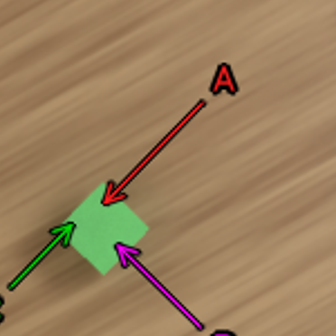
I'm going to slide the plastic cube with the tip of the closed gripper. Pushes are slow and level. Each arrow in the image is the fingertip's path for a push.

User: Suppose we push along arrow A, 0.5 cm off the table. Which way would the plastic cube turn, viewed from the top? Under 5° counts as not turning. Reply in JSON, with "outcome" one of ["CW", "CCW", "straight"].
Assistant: {"outcome": "CCW"}
